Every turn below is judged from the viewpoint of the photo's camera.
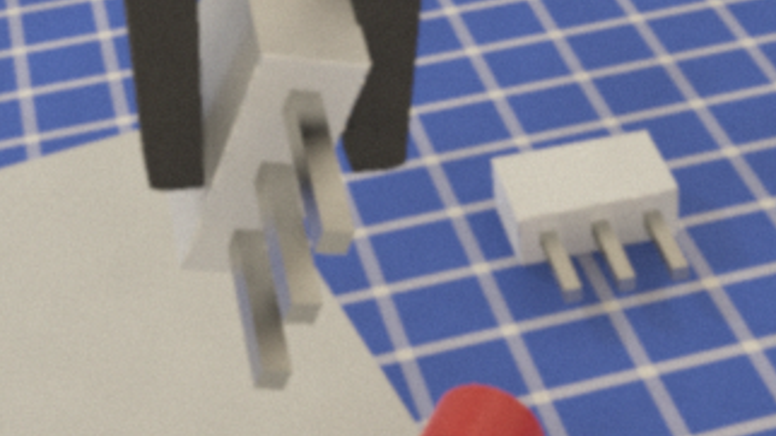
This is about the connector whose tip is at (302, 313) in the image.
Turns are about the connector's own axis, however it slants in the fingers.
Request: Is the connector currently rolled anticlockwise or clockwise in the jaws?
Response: Clockwise

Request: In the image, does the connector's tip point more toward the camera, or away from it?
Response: Toward
